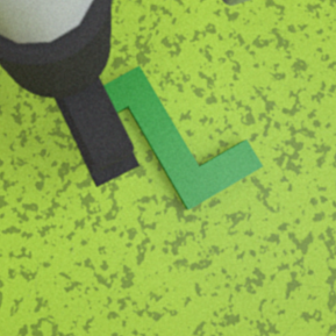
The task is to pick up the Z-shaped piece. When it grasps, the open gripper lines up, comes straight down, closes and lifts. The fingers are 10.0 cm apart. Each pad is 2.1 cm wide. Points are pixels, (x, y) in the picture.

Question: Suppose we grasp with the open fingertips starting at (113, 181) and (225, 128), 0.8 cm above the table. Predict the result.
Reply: It's held firmly, and lifts cleanly.
